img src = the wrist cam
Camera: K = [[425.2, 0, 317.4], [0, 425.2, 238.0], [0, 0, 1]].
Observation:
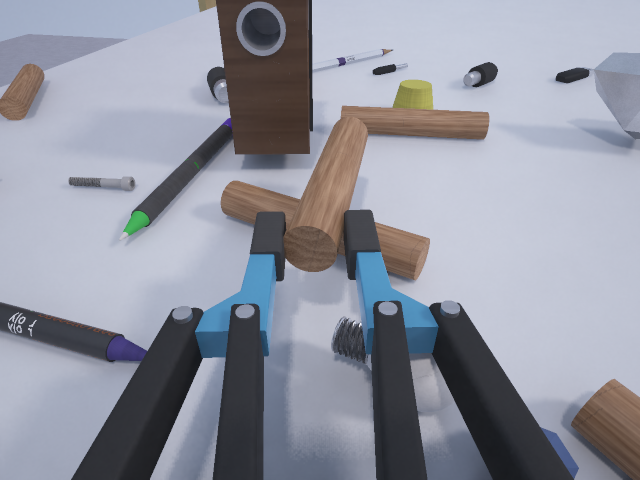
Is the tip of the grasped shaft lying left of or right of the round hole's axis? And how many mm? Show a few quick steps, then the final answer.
Tip at [349, 134], round hole at [261, 29]
Gap along the axis ≈ 21.7 mm
Pushed straight in, it lands at [346, 118]
Its miss has a component of 86.6 px right
Scale that way ≈ 2.0 px/mm
Offset = 86.6 / 2.0 = 43.3 mm
Final answer: Right, 43.3 mm
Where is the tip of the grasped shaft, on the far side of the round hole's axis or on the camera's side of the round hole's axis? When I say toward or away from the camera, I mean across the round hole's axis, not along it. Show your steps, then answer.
Tip at [349, 134], round hole at [261, 29]
Gap along the axis ≈ 21.7 mm
Pushed straight in, it lands at [346, 118]
Its miss has a component of 85.7 px away from the camera
Scale that way ≈ 2.06 px/mm
Offset = 85.7 / 2.06 = 41.6 mm
Final answer: Far side
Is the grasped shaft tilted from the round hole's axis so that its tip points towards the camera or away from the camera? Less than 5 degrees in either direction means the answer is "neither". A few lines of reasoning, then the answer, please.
If it were straight, the grasped shaft would be seen about 23° from end-on
It's seen about 23° from end-on
Its tail end leans 23 - 23 = 0°
Final answer: neither
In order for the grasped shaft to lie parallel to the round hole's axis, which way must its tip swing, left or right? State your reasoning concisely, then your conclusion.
Tip at [349, 134]
50 mm back along its center line: [333, 181]
If it were straight, that would be at [359, 184]
The difference has a component of 26.4 px left
At about 2.52 px/mm, that's 26.4 / 2.52 = 10.5 mm
Its tail end leans asin(10.5 / 50) = 12° that way, so its tip points right
Final answer: Left
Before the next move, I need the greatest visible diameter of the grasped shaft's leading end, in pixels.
36 px
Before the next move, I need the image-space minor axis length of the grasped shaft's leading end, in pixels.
34 px
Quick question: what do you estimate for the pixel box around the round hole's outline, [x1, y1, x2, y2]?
[241, 8, 280, 50]
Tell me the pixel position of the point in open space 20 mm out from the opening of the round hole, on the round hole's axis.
[256, 38]
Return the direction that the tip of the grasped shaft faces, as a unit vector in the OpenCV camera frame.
[0.19, -0.57, 0.80]
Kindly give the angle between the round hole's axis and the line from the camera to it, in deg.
12 degrees
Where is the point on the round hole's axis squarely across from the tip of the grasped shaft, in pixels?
[256, 39]
